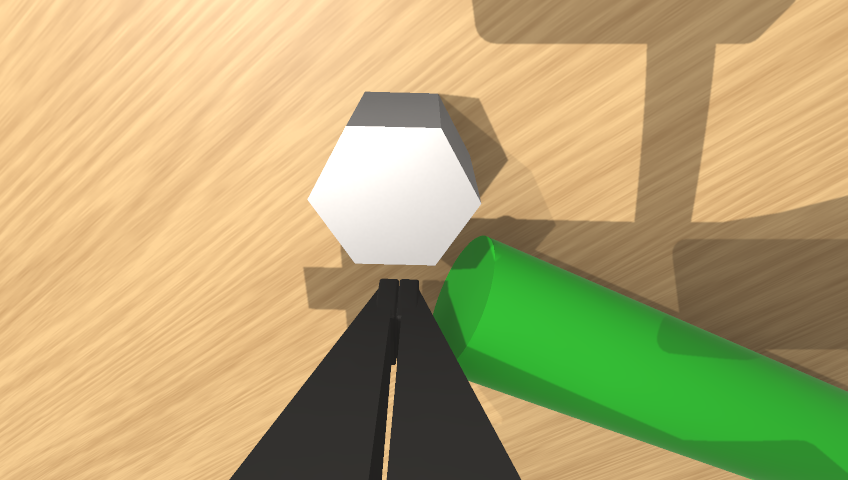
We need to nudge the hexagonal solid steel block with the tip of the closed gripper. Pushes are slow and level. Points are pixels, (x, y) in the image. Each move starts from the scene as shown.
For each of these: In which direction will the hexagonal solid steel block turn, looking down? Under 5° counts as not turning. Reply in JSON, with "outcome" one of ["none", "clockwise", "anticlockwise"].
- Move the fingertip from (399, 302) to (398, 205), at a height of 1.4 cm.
{"outcome": "none"}
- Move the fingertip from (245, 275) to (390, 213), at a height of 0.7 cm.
{"outcome": "anticlockwise"}
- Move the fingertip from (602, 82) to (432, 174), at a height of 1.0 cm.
{"outcome": "clockwise"}
